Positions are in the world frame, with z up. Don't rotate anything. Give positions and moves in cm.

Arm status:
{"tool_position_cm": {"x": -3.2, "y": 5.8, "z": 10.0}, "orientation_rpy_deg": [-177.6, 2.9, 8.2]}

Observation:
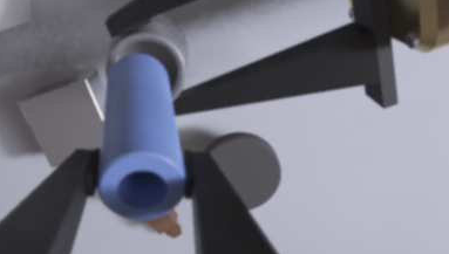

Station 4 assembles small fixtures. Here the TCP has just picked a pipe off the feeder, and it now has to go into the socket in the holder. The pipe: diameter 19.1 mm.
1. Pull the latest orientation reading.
[-177.6, 2.9, 8.2]
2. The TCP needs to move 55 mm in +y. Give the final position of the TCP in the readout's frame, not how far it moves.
{"x": -3.2, "y": 11.3, "z": 10.0}
